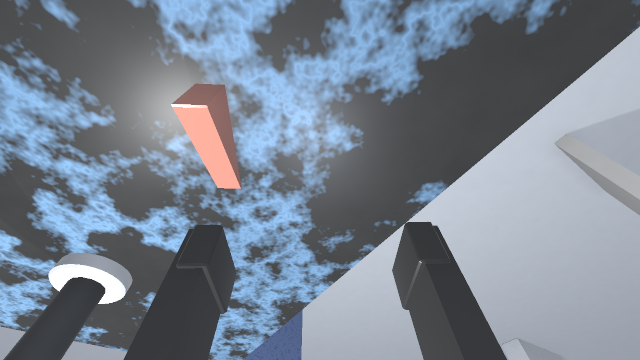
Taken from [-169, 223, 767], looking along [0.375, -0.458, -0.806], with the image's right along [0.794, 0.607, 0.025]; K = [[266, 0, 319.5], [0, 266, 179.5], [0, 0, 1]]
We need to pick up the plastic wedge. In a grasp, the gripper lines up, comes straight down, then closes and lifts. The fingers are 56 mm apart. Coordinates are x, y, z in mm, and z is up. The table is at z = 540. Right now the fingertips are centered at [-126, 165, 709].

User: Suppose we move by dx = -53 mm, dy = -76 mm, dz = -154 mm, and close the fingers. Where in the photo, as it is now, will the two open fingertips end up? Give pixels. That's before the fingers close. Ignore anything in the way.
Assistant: [177, 129] and [243, 129]

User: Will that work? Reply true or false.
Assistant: true

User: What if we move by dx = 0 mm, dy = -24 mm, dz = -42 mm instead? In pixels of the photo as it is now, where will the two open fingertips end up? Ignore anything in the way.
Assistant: [229, 208] and [341, 207]

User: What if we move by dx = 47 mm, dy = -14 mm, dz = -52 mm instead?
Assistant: [316, 221] and [412, 220]

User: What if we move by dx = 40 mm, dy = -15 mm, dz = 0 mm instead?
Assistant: [302, 305] and [436, 303]

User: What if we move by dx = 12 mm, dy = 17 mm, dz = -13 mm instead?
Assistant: [291, 209] and [444, 207]

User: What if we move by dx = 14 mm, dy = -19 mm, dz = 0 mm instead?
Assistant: [242, 290] and [386, 287]

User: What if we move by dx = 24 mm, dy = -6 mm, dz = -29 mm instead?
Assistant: [287, 226] and [407, 224]
